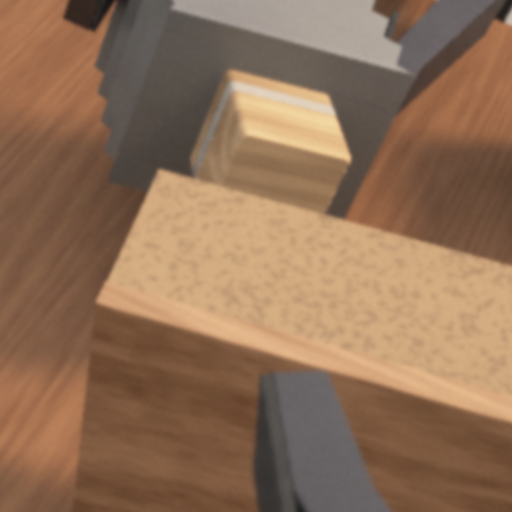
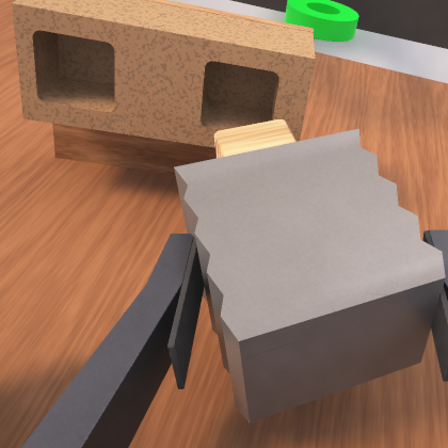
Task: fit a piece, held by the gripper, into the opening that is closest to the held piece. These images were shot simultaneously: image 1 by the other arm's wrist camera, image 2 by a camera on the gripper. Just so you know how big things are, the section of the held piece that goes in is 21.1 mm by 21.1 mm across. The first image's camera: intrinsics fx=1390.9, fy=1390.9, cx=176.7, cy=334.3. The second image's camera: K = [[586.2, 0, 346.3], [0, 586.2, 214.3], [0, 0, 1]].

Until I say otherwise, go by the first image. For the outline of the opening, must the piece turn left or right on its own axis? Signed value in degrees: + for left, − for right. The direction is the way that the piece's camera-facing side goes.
11

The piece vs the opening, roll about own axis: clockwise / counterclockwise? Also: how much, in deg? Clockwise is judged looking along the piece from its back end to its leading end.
11° counterclockwise

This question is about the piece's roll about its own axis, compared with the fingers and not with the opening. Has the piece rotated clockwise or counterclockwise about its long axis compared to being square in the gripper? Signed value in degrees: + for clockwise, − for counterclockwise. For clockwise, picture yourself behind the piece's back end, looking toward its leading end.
2

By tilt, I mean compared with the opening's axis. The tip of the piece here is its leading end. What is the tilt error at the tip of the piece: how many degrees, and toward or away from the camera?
9° toward the camera

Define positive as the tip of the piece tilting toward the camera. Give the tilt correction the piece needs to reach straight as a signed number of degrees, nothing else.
-9

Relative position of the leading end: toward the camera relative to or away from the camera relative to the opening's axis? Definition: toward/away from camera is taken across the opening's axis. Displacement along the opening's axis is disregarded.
away

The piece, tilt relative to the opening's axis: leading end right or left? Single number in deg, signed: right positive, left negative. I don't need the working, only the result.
20

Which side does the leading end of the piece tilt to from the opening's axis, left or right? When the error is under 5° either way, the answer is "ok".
right
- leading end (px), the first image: (276, 194)
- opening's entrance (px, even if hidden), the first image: (278, 295)
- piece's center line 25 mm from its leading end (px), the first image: (256, 120)
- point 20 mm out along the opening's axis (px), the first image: (303, 218)
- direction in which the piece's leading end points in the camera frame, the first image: [0.10, 0.64, -0.76]
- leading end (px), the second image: (251, 152)
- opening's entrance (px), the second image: (239, 100)
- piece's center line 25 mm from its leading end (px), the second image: (276, 208)
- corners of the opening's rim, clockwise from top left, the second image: (205, 59), (280, 72), (270, 137), (199, 126)
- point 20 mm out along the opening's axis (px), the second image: (234, 127)
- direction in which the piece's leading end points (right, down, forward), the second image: [-0.38, -0.68, 0.63]
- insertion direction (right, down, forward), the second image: [-0.07, -0.57, 0.82]
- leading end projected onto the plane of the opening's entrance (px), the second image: (256, 111)
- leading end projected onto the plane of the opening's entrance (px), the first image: (239, 298)

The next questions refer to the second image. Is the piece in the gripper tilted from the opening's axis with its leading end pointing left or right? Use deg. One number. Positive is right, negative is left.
-20

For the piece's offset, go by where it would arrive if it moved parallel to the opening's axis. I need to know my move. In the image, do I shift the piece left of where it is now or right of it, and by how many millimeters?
Left of it, 6.1 mm

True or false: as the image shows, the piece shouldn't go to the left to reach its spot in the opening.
False
